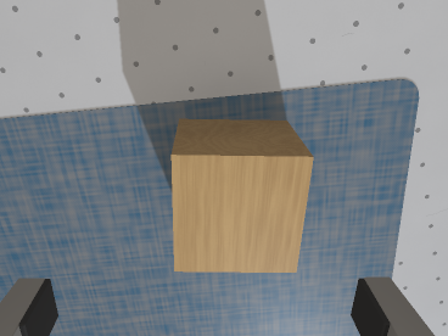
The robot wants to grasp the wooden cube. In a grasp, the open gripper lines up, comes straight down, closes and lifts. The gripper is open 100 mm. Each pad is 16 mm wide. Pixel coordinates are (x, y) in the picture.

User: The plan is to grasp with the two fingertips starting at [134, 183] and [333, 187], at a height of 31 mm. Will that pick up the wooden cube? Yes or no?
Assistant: Yes
